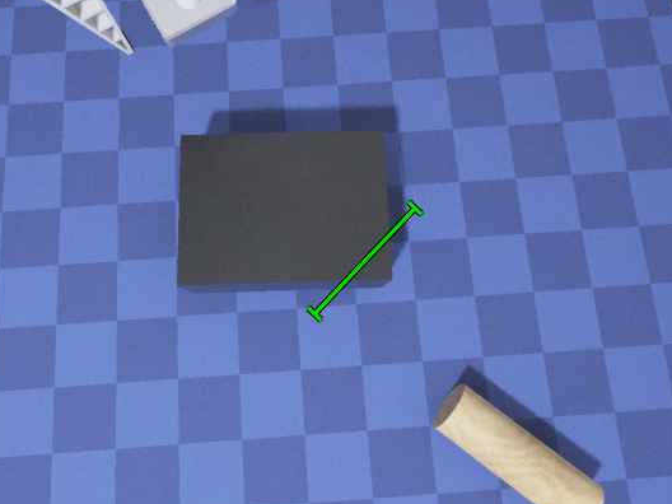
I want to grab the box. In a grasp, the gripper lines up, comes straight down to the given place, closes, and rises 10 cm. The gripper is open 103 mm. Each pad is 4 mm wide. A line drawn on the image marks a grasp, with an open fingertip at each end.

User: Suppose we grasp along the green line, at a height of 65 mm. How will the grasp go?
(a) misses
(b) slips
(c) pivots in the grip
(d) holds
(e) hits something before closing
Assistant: a
